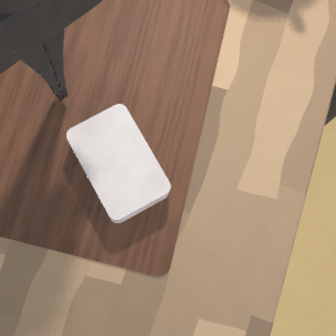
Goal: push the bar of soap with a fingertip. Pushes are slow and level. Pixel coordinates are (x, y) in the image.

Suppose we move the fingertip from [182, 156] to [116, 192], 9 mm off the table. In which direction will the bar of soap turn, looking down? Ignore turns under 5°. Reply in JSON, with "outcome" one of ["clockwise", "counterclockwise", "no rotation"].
{"outcome": "clockwise"}
